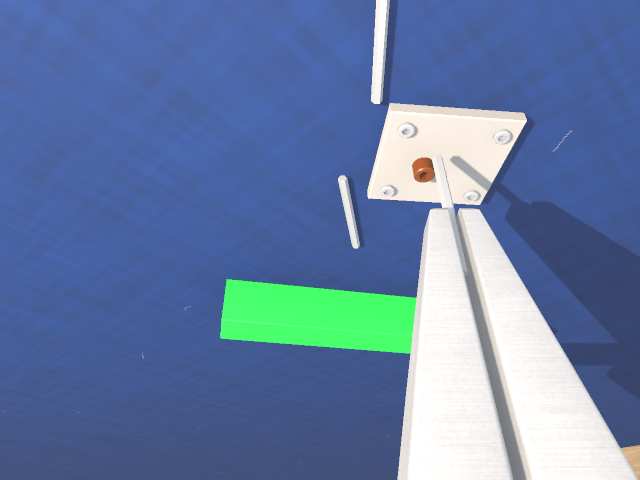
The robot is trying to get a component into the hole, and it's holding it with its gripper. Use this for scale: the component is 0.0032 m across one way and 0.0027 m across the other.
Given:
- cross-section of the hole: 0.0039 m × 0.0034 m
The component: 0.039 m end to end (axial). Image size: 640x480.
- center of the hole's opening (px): [424, 176]
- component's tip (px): [437, 157]
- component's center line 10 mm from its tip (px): [442, 183]
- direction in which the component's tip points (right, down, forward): [-0.02, -0.82, 0.57]
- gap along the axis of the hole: 0.002 m
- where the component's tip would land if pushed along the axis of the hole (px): [436, 153]
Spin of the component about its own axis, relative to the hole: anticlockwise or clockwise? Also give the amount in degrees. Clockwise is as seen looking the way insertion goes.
Hard to tell from this view: probably between 25° clockwise and 9° anticlockwise. I'd look again from closer, or from another side.
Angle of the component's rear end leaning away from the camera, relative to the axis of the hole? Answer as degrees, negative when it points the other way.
2
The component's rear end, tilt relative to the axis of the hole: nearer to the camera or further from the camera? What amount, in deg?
further, 2°
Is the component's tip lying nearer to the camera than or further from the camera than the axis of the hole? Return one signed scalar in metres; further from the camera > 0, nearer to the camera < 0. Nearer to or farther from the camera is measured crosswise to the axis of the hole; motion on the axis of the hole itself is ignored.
-0.009
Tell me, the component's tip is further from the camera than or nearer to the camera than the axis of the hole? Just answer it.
nearer
